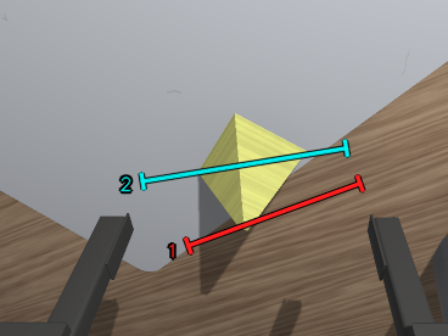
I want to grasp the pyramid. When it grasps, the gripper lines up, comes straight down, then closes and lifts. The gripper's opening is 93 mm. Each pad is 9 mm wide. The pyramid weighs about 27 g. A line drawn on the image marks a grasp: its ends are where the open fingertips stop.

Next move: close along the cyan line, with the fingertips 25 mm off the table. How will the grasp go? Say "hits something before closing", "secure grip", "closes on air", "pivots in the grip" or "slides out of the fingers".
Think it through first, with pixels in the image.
Open fingertips: (142, 181) and (346, 148)
Way in: clear.
The fingers overlap it by 5 mm from their tips.
They meet a corner or a slope.
That's too steep for friction to hold.
Answer: slides out of the fingers
